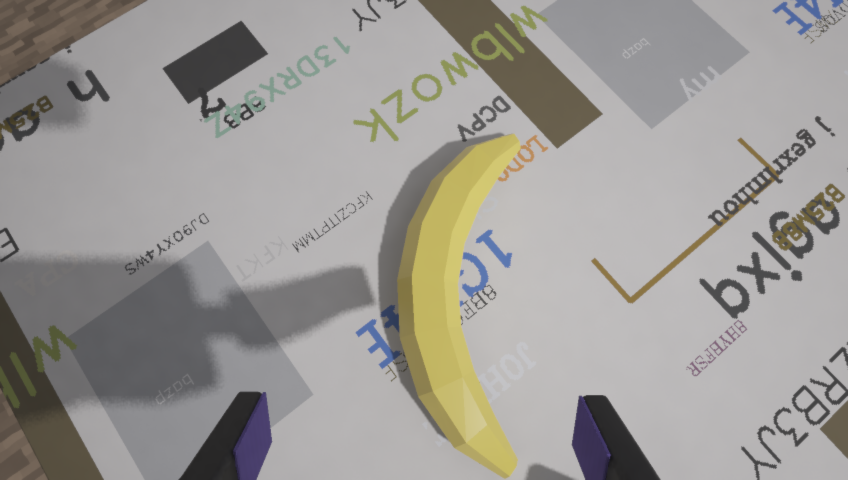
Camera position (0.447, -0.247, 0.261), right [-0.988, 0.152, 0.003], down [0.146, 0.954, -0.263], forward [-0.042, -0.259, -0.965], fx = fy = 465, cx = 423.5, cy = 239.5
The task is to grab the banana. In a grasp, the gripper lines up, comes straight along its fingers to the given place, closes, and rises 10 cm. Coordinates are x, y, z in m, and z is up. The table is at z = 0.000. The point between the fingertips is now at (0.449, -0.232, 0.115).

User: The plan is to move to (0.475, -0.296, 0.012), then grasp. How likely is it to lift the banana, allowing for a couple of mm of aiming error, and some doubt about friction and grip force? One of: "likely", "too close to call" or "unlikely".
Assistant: unlikely
